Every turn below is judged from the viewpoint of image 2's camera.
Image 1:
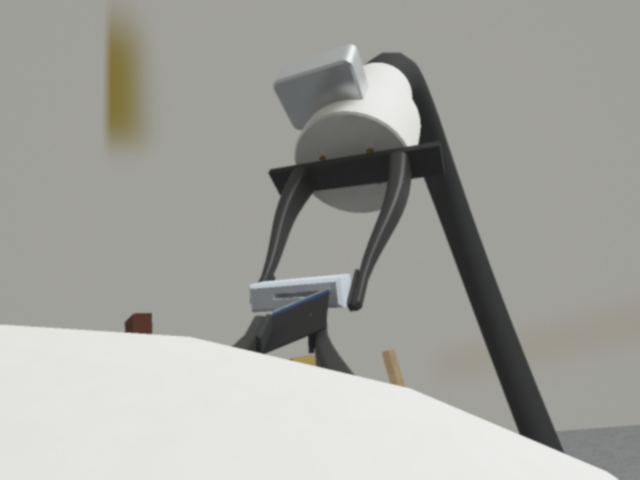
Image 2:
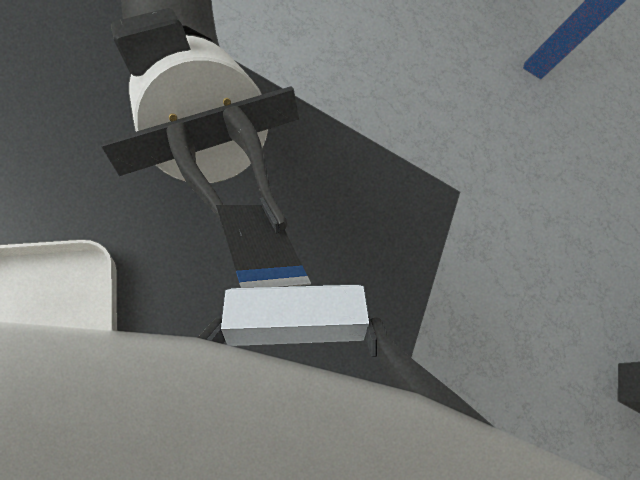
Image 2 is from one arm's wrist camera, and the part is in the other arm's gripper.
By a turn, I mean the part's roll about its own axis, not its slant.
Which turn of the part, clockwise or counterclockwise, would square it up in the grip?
counterclockwise
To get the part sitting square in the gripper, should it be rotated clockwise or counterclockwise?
counterclockwise
